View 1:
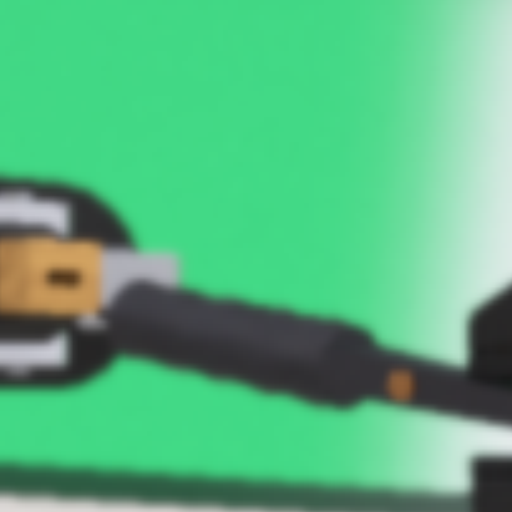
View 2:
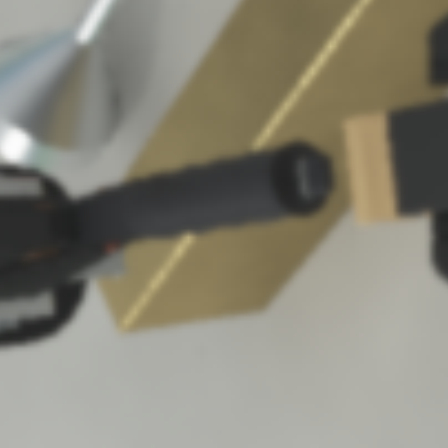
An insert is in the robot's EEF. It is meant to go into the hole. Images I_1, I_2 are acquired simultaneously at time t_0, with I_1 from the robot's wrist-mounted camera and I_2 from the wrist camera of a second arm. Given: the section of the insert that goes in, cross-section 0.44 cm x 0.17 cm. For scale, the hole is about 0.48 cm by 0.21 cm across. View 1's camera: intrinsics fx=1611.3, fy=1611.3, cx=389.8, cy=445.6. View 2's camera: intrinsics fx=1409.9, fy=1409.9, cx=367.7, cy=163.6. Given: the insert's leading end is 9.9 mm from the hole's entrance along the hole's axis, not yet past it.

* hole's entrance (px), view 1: [65, 278]
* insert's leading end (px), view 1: [111, 313]
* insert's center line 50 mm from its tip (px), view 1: [463, 393]
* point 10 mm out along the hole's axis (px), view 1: [120, 279]
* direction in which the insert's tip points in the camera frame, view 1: [-0.72, -0.19, 0.66]
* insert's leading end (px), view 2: [328, 173]
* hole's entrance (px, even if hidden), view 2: [373, 171]
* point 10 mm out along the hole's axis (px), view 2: [304, 183]
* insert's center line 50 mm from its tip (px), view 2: [95, 219]
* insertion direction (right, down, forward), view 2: [0.73, -0.14, -0.67]
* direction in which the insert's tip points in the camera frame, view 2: [0.65, -0.13, -0.75]
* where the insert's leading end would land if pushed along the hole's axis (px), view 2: [395, 160]
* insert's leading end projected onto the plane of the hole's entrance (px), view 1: [56, 310]
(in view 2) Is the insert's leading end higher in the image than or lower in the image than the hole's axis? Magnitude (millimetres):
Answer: higher, 0.6 mm
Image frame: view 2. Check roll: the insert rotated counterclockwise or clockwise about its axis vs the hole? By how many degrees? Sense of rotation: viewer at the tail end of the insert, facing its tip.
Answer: Can't tell exactly from this view: probably between 23° clockwise and 7° counterclockwise. A closer look or another angle would help.
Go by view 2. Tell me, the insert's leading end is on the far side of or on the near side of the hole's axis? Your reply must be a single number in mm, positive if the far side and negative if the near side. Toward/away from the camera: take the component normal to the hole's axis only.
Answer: 3.8
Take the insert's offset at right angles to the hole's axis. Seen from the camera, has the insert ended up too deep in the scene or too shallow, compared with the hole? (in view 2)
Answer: Too deep
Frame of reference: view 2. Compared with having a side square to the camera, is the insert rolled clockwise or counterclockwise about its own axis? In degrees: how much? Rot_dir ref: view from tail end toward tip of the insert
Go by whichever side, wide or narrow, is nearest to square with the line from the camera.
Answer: Hard to tell from this view: probably between 6° clockwise and 30° counterclockwise. I'd look again from closer, or from another side.
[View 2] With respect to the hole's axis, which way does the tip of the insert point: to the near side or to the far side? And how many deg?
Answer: near side, 6°
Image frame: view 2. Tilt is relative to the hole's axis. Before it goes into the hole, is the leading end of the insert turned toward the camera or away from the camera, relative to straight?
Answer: toward
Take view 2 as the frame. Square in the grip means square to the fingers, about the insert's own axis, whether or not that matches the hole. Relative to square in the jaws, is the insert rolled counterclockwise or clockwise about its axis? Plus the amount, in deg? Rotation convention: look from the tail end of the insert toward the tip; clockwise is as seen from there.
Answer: Can't tell exactly from this view: probably between 26° clockwise and 4° counterclockwise. A closer look or another angle would help.
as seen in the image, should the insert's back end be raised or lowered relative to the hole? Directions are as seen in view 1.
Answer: it should be raised.
